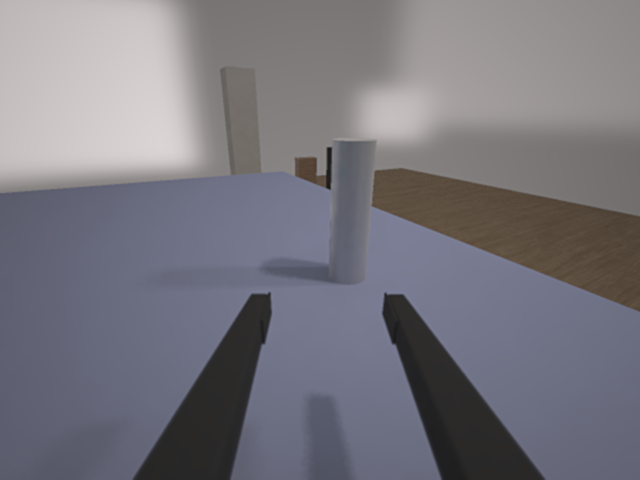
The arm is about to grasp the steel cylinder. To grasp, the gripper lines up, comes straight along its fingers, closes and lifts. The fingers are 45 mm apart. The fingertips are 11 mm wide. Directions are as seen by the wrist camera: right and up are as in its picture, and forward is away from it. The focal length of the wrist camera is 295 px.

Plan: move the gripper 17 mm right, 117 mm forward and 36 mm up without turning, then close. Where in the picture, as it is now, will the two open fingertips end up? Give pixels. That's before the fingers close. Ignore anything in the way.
(316, 227) and (372, 227)

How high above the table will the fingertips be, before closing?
43 mm

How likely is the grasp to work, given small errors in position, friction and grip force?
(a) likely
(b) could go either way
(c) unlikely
a

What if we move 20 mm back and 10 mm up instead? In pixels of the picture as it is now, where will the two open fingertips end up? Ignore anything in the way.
(261, 285) and (395, 285)

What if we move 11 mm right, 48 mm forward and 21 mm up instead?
(304, 247) and (384, 247)

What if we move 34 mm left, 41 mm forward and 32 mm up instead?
(221, 227) and (305, 228)

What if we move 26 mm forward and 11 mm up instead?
(280, 269) and (371, 269)
